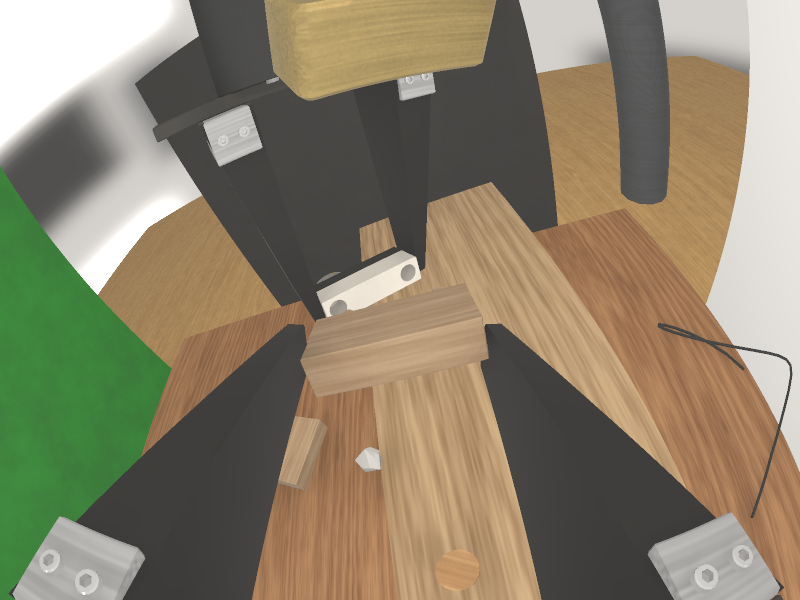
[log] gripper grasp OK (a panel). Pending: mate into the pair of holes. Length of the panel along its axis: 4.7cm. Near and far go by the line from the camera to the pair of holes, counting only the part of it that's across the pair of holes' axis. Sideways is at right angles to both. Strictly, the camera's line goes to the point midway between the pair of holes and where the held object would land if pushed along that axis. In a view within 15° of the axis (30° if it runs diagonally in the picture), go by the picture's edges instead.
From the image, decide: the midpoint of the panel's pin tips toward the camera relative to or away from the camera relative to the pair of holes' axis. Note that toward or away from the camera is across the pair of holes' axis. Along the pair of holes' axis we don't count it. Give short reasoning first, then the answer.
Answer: Leading end at [394, 306], pair of holes at [374, 290]
Gap along the axis ≈ 28.0 mm
Pushed straight in, it lands at [368, 286]
Its miss has a component of 7.5 px toward the camera
Scale that way ≈ 1.63 px/mm
Offset = 7.5 / 1.63 = 4.6 mm
Answer: toward
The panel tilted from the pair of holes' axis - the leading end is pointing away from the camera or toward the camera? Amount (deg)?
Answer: away, 22°
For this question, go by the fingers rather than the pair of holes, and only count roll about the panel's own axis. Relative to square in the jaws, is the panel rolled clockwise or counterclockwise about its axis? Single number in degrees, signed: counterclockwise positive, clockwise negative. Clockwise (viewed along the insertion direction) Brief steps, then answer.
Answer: Across its leading end, its midline runs from [341, 319] to [448, 292]
Square in the fingers, that would run from [338, 306] to [449, 305]
So it's rolled about 15° counterclockwise
Answer: 15
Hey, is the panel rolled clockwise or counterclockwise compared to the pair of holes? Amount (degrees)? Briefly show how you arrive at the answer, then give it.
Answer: Across its leading end, its midline runs from [341, 319] to [448, 292]
Matched to the pair of holes, that would run from [341, 321] to [448, 290]
So it's rolled about 2° clockwise
Answer: clockwise, 2°
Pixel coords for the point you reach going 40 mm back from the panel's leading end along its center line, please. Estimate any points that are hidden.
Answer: [394, 350]
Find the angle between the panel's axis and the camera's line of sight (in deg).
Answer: 23°
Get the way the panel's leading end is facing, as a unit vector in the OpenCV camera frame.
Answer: [-0.01, -0.38, 0.92]
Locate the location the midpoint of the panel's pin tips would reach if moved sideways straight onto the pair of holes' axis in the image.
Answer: [401, 310]
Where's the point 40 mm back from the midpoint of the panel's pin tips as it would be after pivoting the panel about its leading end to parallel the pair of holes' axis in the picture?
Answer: [445, 345]
